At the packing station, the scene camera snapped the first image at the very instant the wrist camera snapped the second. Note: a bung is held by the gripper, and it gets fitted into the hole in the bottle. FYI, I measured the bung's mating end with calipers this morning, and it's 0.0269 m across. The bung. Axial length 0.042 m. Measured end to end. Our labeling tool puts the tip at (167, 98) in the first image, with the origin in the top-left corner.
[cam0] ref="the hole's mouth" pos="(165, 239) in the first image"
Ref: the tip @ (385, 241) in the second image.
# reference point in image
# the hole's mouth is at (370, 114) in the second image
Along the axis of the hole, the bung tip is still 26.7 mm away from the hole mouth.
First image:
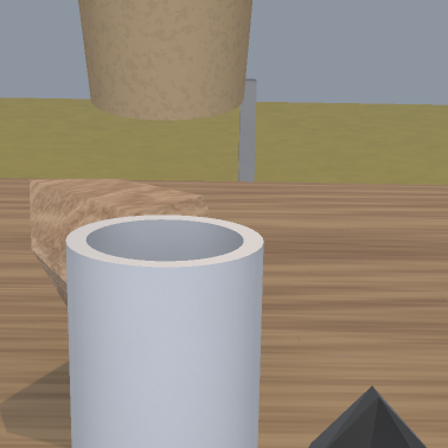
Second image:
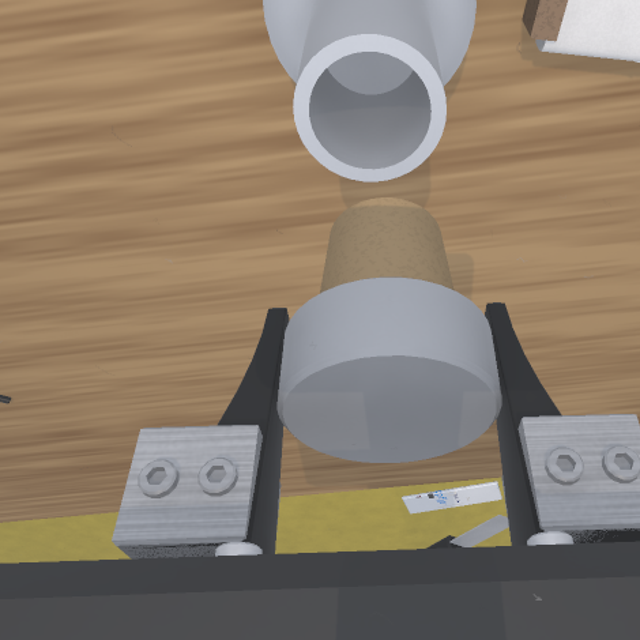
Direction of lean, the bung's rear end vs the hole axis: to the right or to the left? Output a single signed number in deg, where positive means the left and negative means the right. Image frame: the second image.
0.0

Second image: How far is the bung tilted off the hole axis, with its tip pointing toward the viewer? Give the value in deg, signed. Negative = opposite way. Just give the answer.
+6.5

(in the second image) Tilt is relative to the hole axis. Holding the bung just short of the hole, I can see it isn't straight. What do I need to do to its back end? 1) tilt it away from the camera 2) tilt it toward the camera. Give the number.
2

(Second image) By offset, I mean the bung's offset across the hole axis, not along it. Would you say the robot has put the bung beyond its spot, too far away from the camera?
Yes

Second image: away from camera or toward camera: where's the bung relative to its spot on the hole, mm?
away from camera, 15.2 mm
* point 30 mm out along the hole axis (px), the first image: (165, 63)
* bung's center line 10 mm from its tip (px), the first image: (166, 33)
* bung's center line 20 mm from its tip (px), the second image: (387, 314)
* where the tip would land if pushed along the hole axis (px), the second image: (383, 174)
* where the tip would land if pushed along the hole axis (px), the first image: (167, 264)
